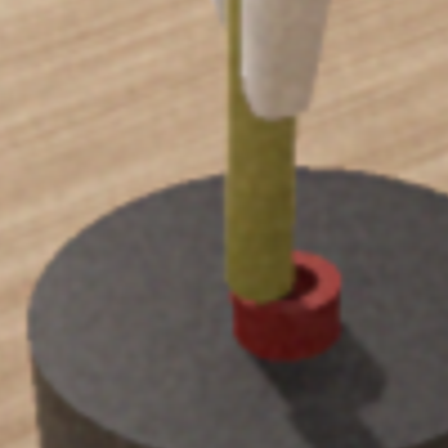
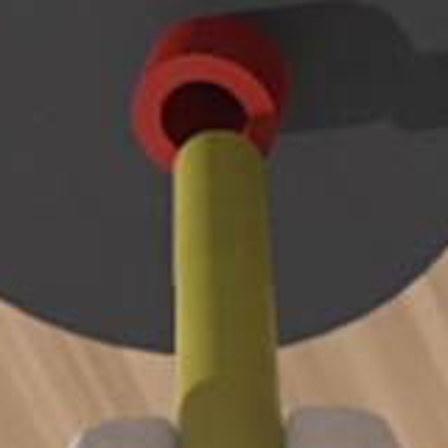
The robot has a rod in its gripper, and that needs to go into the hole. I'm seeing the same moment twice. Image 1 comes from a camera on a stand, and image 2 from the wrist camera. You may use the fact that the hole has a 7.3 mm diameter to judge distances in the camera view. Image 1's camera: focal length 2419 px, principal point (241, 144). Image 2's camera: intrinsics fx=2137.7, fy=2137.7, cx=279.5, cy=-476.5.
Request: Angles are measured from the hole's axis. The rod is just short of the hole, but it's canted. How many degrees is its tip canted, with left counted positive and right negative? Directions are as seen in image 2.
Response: +11°
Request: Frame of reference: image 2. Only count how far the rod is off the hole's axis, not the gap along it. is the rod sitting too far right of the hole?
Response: yes
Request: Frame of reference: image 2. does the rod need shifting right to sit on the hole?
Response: no
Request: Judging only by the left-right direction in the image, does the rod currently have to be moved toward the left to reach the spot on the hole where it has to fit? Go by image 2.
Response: Yes
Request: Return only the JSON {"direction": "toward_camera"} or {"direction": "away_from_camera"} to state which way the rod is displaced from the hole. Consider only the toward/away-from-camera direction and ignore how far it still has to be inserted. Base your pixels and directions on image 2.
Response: {"direction": "away_from_camera"}
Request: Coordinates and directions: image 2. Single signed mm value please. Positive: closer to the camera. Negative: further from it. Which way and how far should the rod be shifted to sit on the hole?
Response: 2.5
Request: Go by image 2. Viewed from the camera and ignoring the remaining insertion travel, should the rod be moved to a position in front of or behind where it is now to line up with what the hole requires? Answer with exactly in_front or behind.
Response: in_front
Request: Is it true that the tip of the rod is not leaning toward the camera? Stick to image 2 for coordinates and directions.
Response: Yes
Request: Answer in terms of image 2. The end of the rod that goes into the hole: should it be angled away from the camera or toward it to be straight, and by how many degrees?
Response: Toward the camera, 3°
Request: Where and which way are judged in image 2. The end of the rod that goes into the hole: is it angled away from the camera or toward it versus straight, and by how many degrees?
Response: Away from the camera, 3°
